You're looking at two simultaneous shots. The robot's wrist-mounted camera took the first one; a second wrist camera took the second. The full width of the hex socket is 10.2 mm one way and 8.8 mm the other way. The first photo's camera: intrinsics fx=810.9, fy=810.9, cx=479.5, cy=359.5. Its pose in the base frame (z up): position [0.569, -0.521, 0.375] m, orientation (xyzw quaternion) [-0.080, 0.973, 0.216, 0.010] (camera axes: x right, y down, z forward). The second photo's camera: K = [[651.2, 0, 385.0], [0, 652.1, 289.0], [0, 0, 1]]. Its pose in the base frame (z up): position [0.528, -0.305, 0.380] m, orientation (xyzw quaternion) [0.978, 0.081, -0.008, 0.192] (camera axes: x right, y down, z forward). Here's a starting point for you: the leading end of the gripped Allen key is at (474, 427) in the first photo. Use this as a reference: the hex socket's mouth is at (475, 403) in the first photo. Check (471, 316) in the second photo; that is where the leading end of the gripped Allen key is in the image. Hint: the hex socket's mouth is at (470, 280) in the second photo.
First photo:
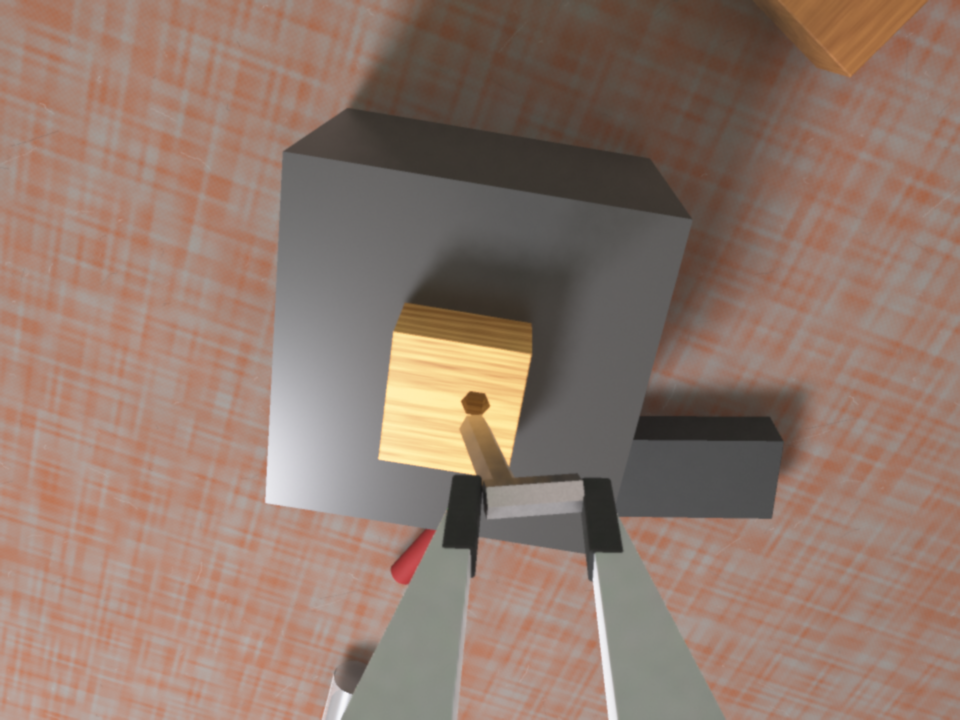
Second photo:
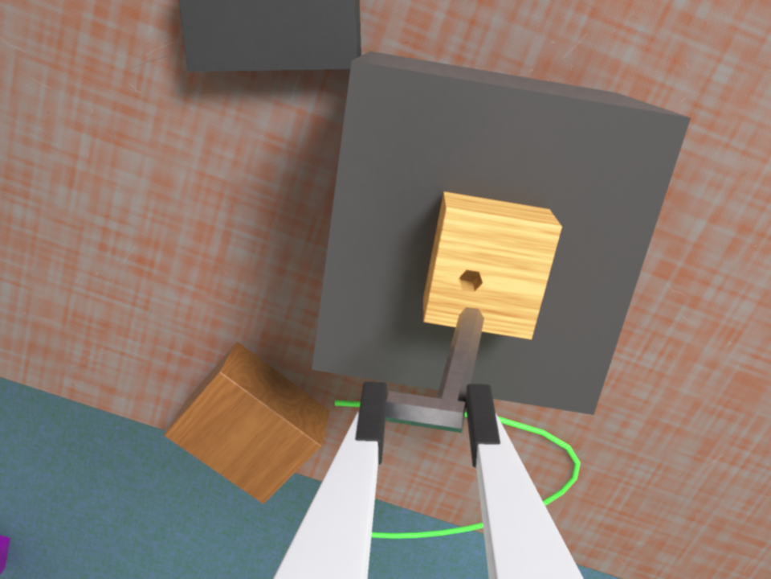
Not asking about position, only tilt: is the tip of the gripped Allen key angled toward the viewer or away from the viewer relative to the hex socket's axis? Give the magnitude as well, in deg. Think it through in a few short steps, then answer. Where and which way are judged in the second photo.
Tip at (471, 316)
50 mm back along its center line: (449, 408)
If it were straight, that would be at (484, 386)
The difference has a component of 19.9 px away from the viewer
At about 2.9 px/mm, that's 19.9 / 2.9 = 6.9 mm
Its tail end leans asin(6.9 / 50) = 8° that way, so its tip points toward the viewer
Final answer: Toward, 8°

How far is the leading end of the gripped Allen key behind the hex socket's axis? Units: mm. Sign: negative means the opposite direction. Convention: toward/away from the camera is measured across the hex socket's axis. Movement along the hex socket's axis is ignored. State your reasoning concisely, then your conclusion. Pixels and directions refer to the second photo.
The second photo: tip at (471, 316), hex socket at (470, 280)
The first photo: tip at (474, 427), hex socket at (475, 403)
Let g be the gap along the axis, d the offset away from the second photo's camera, and s the offset to the right in the second photo
s ≈ -2.0 mm
In the second photo it looks 12.7 mm out along the axis: 0.37 g + 0.93 d + 0.01 s = 12.7
In the first photo it looks 7.1 mm out along the axis: 0.47 g - 0.83 d + 0.29 s = 7.1
Solving: g = 23.8 mm, d = 4.2 mm
Final answer: 4.2

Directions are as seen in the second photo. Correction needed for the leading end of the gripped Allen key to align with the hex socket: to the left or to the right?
Right

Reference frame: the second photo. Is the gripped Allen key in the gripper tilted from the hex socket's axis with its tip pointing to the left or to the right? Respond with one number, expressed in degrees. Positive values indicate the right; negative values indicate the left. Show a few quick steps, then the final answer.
Tip at (471, 316)
50 mm back along its center line: (449, 408)
If it were straight, that would be at (484, 386)
The difference has a component of 39.2 px to the left
At about 3.36 px/mm, that's 39.2 / 3.36 = 11.7 mm
Its tail end leans asin(11.7 / 50) = 14° that way, so its tip points to the right
Final answer: 14

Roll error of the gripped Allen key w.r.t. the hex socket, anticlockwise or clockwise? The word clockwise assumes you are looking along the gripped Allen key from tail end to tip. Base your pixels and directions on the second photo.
Anticlockwise

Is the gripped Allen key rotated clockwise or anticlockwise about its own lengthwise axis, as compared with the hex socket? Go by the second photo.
Anticlockwise
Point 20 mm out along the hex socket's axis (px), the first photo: (471, 434)
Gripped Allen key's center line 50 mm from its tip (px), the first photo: (502, 493)
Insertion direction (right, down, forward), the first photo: [0.05, -0.42, 0.91]
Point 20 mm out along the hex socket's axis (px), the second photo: (474, 300)
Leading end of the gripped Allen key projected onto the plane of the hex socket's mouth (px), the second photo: (467, 291)
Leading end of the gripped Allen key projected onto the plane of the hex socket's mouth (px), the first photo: (478, 391)

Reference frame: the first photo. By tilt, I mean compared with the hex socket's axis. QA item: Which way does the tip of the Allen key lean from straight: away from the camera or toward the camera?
The tip leans 12° away from the camera.
